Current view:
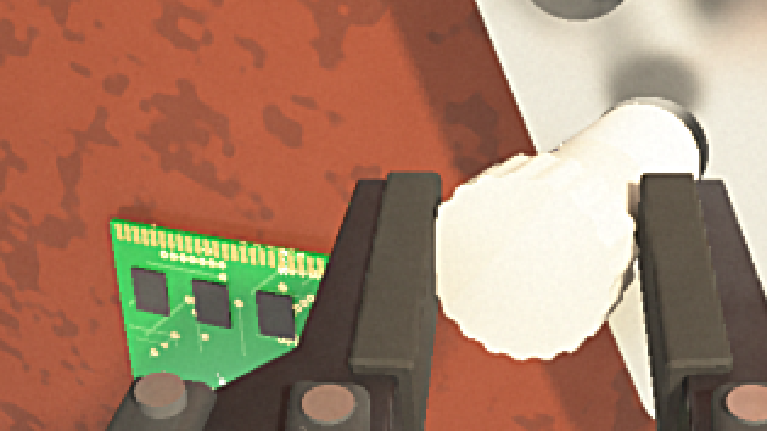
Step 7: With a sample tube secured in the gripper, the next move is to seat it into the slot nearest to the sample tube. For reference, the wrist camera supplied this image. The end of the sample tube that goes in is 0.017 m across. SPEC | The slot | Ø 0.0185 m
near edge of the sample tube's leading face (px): [654, 110]
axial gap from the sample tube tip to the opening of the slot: 1.22 cm

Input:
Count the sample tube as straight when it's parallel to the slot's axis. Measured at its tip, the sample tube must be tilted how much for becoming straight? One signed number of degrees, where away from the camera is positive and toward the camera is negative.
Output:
-7.9°
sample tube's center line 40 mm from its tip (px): [541, 247]
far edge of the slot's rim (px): [638, 204]

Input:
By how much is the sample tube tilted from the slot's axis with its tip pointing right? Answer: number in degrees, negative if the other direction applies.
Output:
12.9
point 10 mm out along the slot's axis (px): [642, 180]
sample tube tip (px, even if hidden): [642, 160]
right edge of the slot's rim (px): [707, 163]
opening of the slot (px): [648, 152]
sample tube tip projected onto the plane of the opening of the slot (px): [649, 126]

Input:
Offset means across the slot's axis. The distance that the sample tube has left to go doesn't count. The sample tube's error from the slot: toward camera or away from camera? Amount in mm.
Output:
Toward camera, 4.3 mm.

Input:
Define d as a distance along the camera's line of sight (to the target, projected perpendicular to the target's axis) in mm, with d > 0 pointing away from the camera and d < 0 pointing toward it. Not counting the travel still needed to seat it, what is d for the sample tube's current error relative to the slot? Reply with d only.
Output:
-4.3
